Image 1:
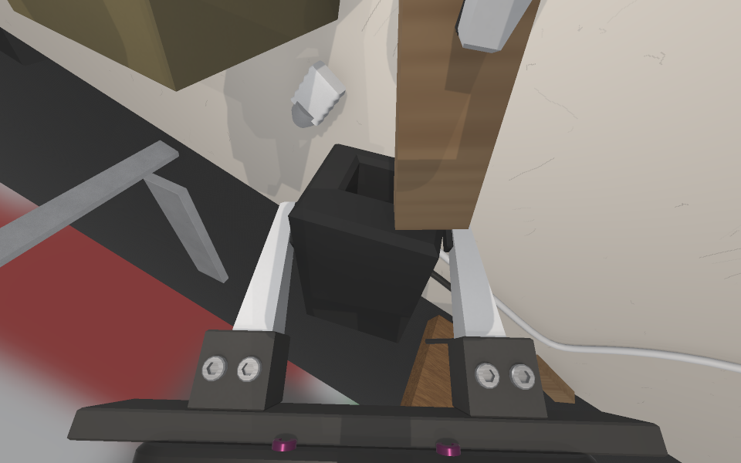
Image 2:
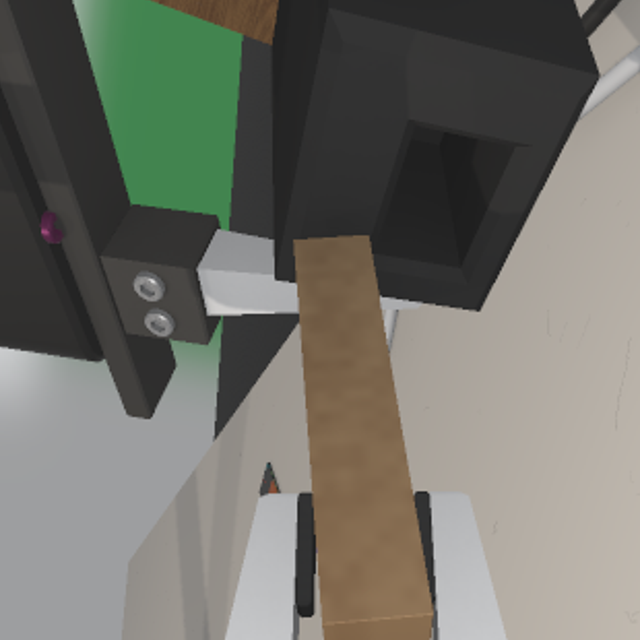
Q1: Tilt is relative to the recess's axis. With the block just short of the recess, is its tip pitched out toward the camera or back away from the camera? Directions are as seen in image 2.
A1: Back away from the camera

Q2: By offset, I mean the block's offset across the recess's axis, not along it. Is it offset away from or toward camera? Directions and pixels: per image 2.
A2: Away

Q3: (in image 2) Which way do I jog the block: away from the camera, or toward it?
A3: toward

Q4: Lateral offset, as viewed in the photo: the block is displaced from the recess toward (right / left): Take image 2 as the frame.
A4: Left

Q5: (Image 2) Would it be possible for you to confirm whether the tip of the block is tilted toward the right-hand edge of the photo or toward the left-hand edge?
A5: It is tilted toward the left-hand edge.

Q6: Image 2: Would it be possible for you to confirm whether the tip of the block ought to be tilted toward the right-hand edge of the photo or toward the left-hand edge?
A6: It ought to be tilted toward the right-hand edge.

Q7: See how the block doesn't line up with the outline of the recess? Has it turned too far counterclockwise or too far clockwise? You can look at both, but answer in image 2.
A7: counterclockwise

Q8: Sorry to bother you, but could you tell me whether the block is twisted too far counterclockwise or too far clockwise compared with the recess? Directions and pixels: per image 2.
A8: Counterclockwise

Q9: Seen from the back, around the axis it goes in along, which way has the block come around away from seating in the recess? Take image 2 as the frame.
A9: Counterclockwise
